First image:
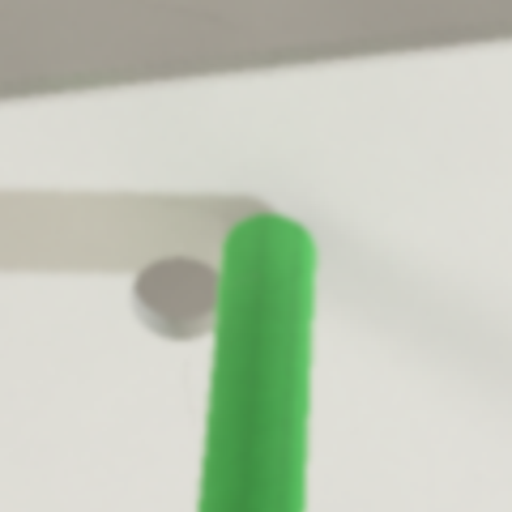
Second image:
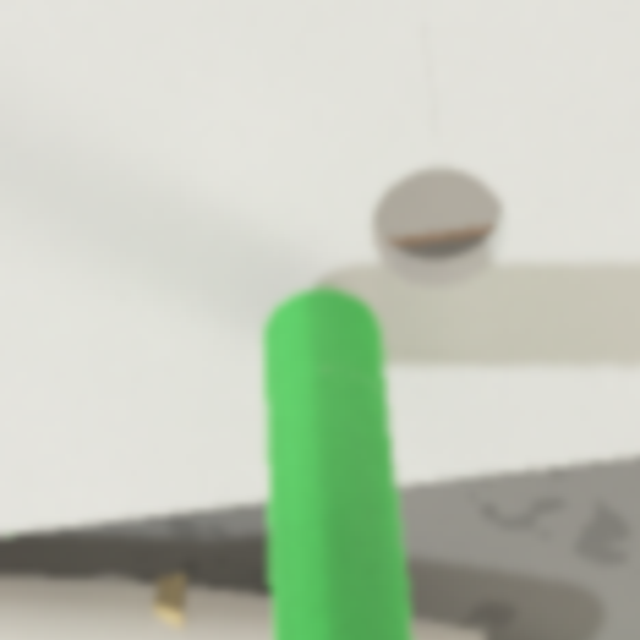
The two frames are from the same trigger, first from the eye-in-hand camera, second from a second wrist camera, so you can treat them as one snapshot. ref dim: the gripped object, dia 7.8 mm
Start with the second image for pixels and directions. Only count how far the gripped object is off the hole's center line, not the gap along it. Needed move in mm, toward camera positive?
6.2 mm
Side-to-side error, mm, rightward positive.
-7.6 mm
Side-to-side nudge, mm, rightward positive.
7.6 mm
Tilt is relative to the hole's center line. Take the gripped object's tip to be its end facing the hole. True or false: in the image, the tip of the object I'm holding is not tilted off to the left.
False
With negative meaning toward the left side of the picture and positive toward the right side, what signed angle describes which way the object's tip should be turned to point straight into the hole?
+2°
